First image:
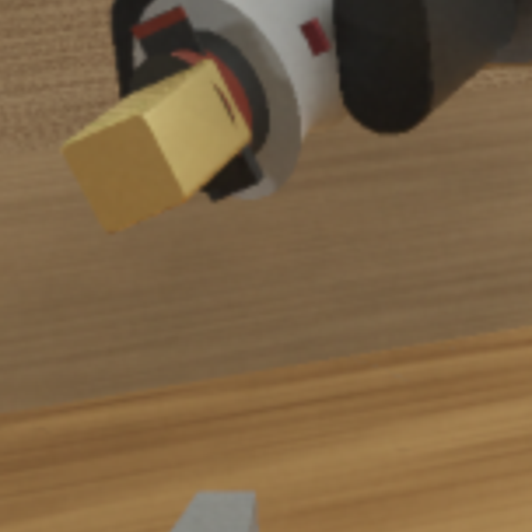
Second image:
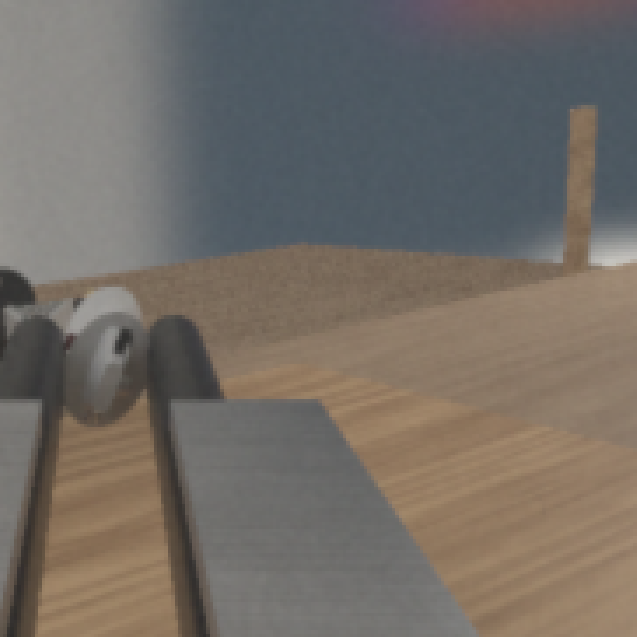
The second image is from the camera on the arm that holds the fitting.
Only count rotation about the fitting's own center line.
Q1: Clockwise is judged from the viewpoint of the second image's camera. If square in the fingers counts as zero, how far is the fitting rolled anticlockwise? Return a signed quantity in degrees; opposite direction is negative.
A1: -20.0
